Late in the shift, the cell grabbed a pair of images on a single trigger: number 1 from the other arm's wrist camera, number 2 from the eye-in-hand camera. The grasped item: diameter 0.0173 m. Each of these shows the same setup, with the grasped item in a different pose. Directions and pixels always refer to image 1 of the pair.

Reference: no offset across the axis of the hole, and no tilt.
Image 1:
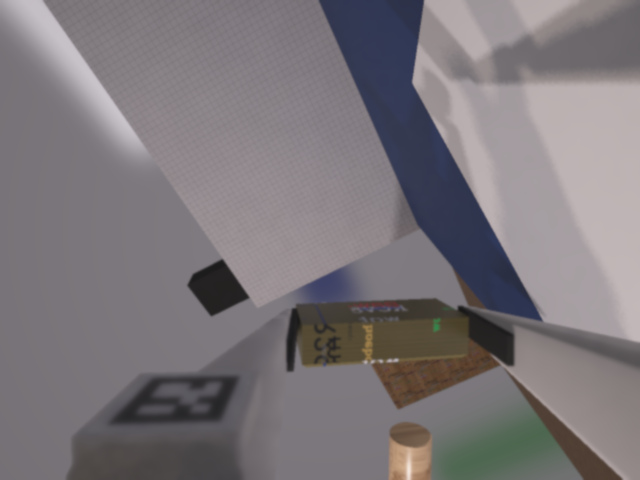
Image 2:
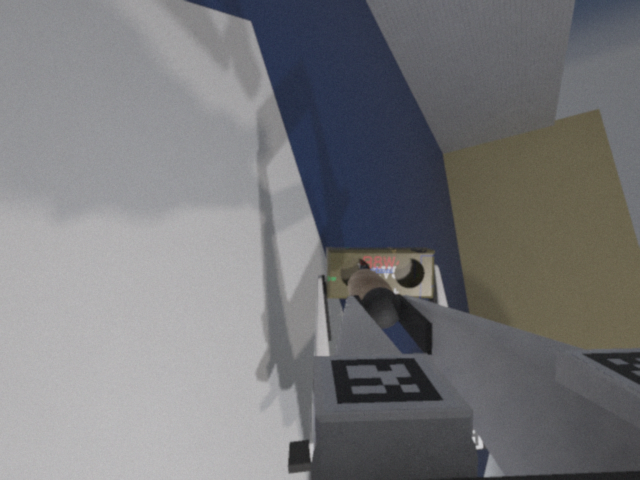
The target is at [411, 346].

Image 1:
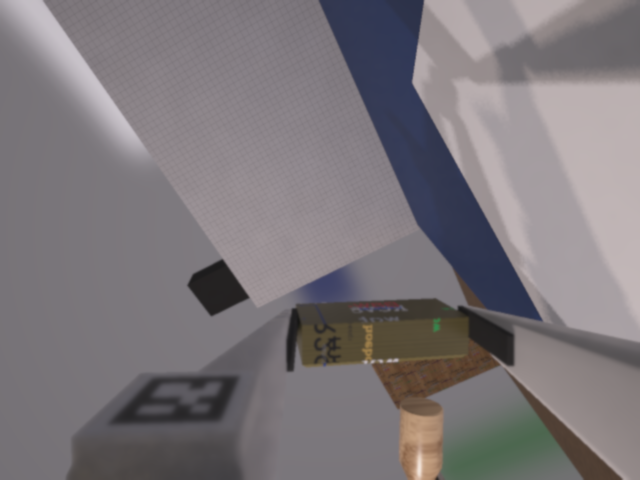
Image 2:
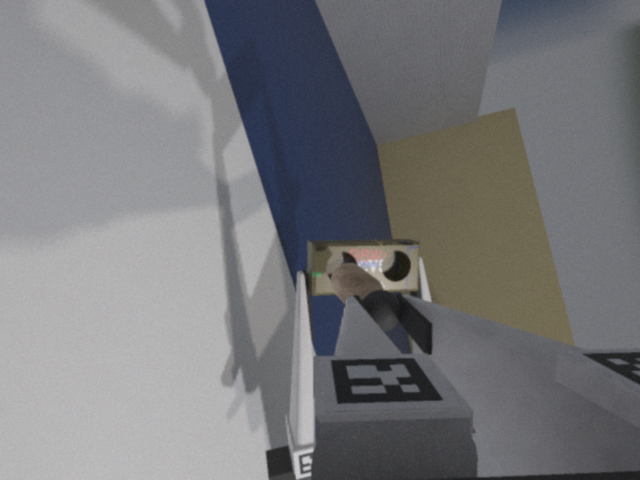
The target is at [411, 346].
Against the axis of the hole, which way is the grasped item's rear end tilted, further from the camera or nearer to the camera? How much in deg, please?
Nearer, 6 degrees

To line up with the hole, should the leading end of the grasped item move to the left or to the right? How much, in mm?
Left, 4.3 mm

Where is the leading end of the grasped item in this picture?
[421, 405]

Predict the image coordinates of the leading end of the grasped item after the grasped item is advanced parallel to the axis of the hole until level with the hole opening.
[422, 346]

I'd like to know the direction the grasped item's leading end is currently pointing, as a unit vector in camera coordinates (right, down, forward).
[0.03, -1.00, 0.02]

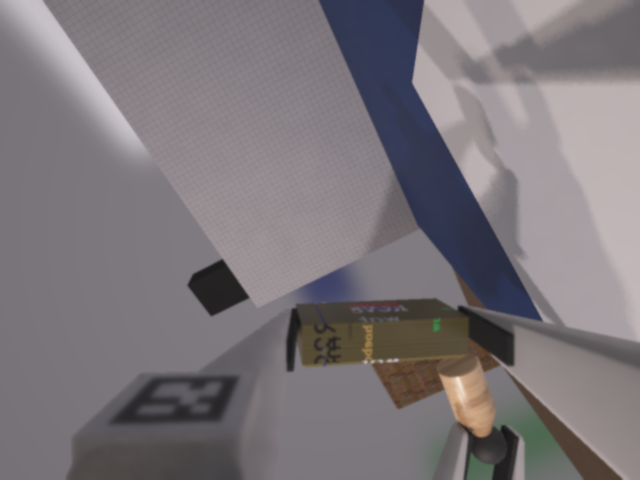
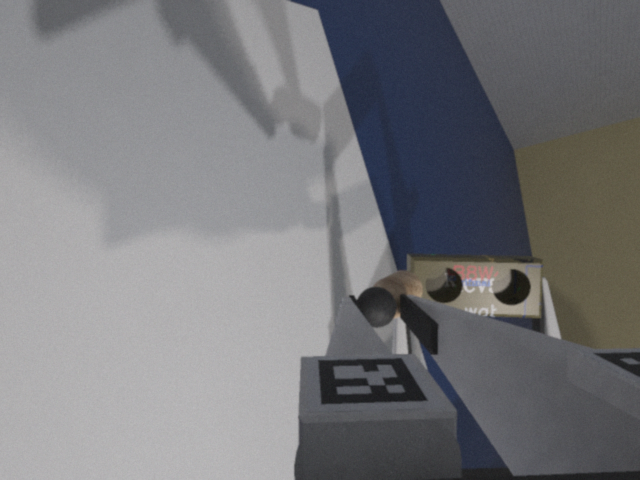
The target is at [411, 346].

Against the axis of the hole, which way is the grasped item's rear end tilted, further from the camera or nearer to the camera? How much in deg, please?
Further, 10 degrees

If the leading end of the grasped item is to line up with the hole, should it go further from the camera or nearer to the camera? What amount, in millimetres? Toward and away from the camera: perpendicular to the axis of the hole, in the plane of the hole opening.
Nearer, 8.3 mm

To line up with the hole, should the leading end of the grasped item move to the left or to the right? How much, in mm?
Left, 18.1 mm

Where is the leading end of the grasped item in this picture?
[457, 363]

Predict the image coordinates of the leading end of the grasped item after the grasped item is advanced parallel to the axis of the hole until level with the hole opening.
[457, 343]

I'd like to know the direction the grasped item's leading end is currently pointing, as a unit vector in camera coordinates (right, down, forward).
[-0.37, -0.92, -0.12]
